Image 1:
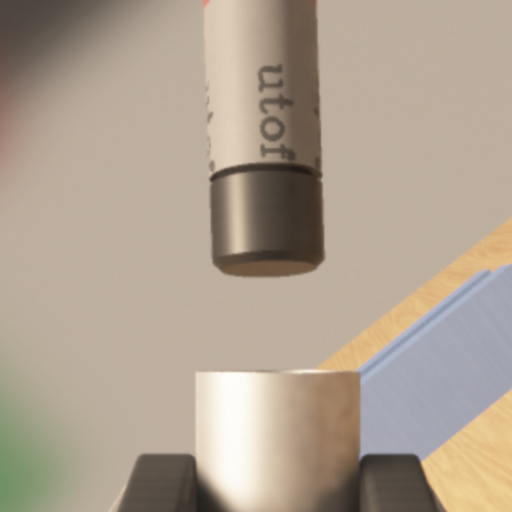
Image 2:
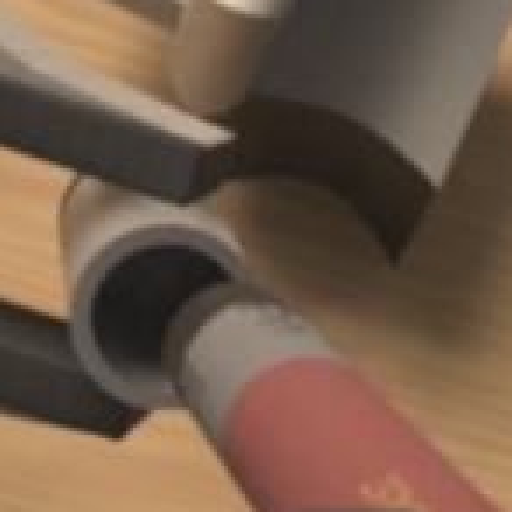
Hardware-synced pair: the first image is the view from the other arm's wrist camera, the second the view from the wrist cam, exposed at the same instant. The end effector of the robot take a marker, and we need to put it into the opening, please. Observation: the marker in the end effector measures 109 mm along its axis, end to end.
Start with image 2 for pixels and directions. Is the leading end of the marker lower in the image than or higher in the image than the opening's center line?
Lower
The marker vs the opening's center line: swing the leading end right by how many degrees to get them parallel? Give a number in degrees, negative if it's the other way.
+5
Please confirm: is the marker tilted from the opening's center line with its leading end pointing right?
No
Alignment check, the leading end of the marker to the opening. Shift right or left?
Left
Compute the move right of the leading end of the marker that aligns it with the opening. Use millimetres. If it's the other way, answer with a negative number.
-5.1
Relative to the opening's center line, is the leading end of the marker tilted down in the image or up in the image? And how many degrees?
0°
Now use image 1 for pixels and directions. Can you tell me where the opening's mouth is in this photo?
[278, 371]
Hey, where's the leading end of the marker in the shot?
[268, 269]
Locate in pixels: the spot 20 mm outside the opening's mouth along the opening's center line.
[278, 194]
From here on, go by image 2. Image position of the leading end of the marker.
[233, 350]
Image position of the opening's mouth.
[168, 318]
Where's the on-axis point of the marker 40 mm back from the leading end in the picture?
[333, 470]
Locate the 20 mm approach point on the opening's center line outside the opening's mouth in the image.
[184, 369]
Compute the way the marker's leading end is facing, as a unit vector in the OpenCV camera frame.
[-0.36, -0.29, 0.89]
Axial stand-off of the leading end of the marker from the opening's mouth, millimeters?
12.0 mm
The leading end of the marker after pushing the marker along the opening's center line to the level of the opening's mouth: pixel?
[221, 321]
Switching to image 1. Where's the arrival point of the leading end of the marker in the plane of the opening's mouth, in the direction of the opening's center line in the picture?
[268, 370]
